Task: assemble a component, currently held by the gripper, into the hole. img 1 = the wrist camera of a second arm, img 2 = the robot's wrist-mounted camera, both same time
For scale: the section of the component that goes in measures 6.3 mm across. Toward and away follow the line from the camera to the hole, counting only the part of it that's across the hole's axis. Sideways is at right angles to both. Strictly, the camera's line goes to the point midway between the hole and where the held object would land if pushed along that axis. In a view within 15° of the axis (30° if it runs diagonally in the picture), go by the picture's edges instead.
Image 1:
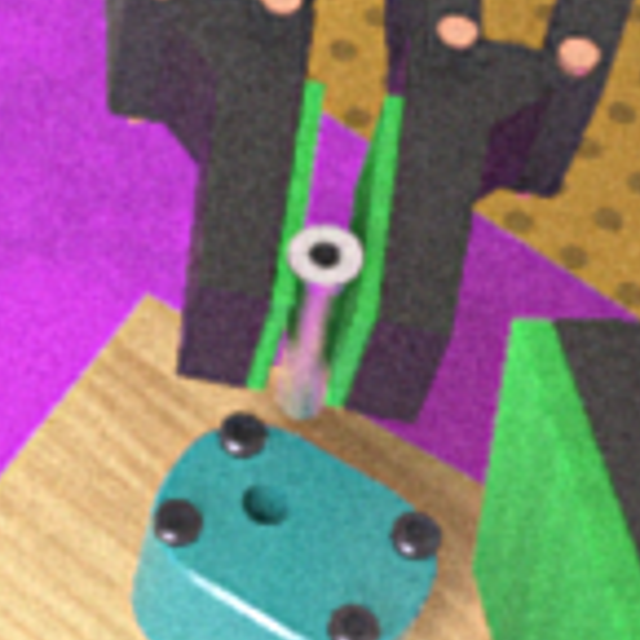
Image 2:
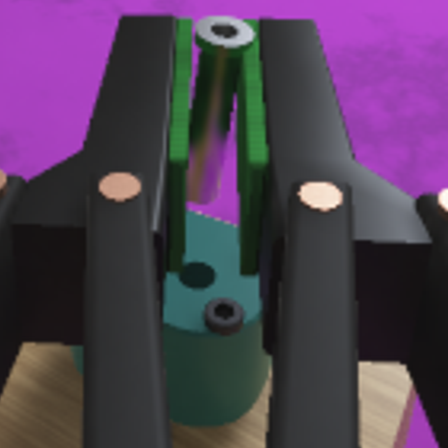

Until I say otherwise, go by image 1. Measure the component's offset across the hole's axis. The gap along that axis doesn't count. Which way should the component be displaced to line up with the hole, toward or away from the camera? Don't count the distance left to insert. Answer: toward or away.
toward

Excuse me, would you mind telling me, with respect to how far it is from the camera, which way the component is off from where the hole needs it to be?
Too far from the camera

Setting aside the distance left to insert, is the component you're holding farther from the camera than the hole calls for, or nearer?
Farther

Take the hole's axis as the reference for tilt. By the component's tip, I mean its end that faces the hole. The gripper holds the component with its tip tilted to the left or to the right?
The tip is tilted to the right.

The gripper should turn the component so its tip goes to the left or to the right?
So the tip goes to the left.
